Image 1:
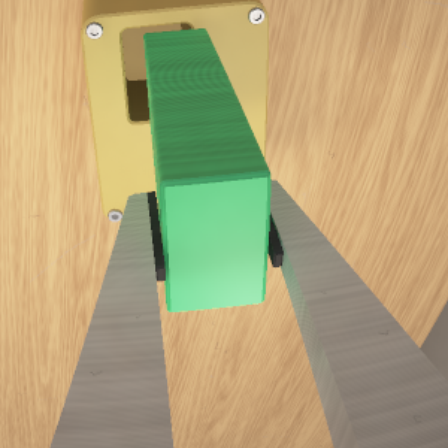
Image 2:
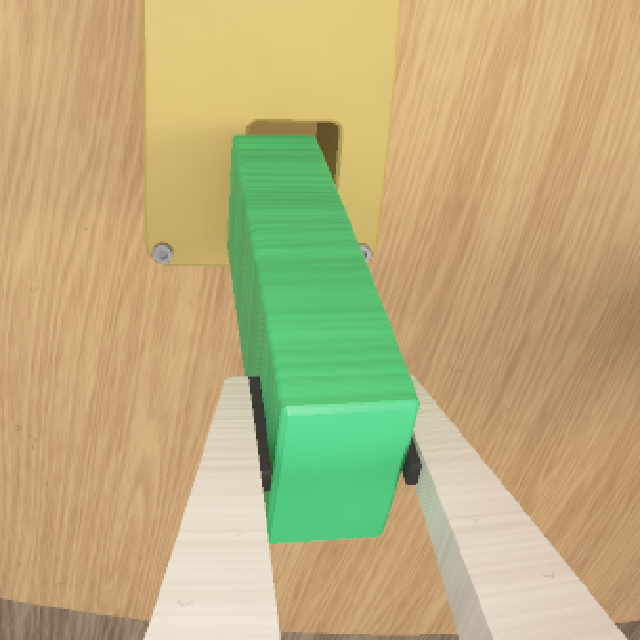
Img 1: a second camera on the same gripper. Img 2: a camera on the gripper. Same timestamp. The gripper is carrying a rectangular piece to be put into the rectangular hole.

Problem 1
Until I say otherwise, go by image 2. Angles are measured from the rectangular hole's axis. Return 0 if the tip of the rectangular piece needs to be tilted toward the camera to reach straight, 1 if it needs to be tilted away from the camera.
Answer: 1

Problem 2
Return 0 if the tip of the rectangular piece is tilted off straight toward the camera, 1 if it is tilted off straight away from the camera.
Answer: 0

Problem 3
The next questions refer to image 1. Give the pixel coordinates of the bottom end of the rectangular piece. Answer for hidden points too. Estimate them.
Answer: (177, 77)

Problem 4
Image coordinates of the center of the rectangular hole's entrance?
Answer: (159, 75)

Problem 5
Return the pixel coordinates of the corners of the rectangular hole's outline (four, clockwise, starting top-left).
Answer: (121, 30), (191, 23), (195, 117), (129, 123)

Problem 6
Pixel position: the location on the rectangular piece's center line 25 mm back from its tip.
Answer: (184, 103)

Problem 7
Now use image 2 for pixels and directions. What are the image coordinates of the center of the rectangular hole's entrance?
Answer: (291, 188)

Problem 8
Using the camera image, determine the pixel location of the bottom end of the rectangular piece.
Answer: (270, 193)

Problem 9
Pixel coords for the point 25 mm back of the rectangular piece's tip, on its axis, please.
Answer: (281, 239)

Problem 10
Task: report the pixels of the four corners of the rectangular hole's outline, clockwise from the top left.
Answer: (249, 122), (340, 123), (329, 249), (244, 249)

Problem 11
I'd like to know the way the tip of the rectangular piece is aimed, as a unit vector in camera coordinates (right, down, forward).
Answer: [-0.02, -0.46, 0.89]

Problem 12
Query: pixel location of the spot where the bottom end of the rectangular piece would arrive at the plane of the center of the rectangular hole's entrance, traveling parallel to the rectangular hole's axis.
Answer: (269, 188)

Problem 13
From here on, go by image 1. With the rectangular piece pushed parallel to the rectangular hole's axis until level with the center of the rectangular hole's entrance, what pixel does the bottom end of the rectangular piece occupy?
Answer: (176, 73)
